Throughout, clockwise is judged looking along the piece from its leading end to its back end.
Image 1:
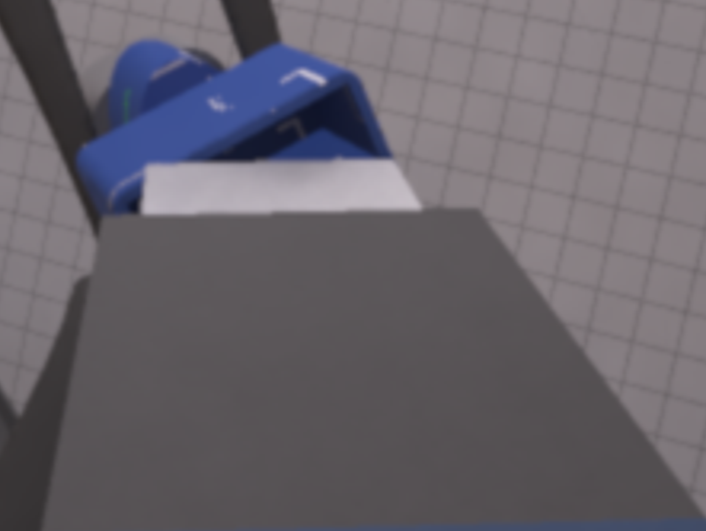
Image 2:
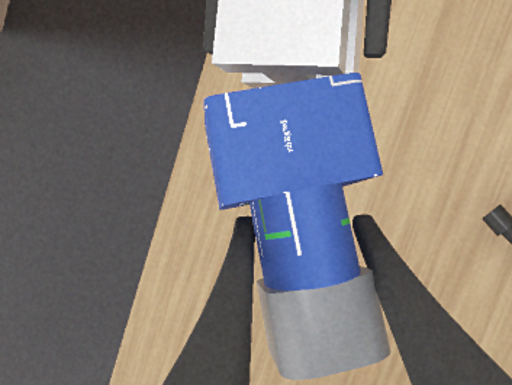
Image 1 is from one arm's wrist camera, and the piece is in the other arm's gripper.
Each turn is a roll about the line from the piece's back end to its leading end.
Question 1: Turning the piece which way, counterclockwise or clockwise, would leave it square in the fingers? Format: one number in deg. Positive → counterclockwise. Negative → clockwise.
-5.9

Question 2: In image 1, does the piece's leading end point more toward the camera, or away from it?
toward
